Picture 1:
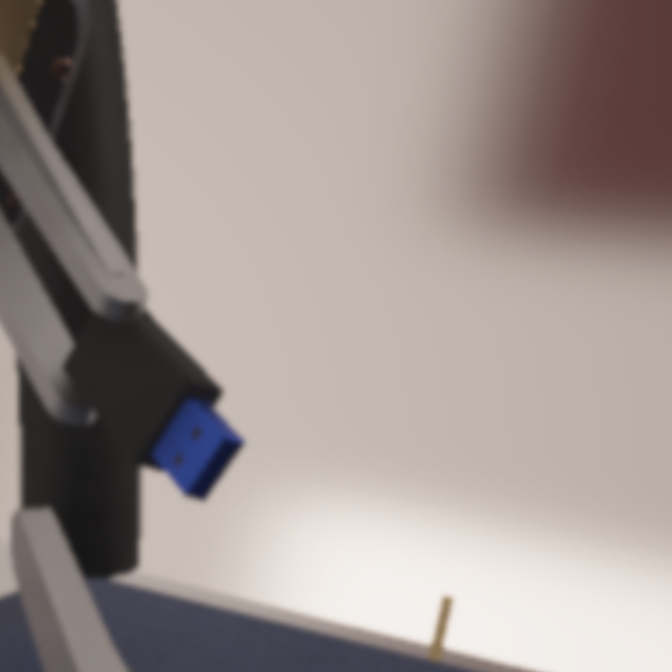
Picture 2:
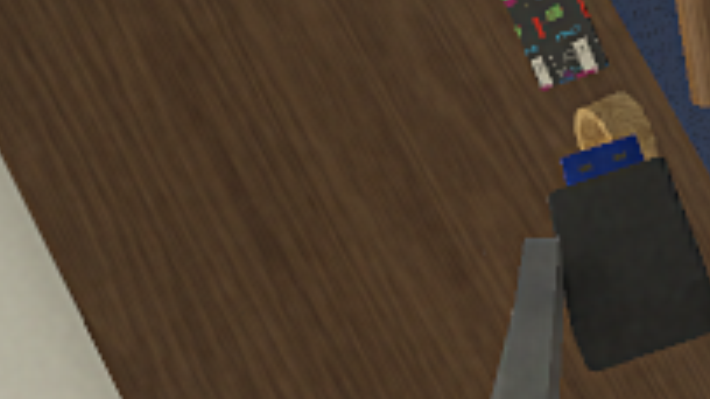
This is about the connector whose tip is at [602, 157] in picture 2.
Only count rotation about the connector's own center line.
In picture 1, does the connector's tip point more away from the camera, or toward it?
Toward
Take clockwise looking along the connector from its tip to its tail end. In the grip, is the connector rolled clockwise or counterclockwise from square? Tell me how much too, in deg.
Clockwise, 14°
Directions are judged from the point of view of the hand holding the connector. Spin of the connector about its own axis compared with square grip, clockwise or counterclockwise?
Counterclockwise
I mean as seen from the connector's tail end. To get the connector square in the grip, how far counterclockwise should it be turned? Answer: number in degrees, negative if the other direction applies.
-14
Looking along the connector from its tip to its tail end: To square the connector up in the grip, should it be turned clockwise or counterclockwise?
Counterclockwise
